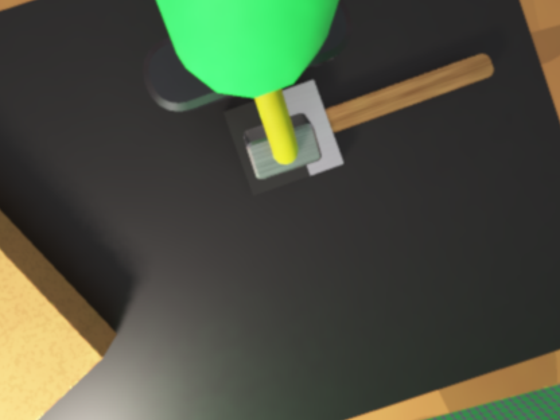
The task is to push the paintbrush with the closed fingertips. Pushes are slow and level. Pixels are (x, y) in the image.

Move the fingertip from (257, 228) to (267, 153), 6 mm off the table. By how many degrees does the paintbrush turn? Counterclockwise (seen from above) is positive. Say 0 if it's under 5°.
-13

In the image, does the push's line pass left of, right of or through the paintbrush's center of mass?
Left of it

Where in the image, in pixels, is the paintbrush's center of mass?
(327, 121)

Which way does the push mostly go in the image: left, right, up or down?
up
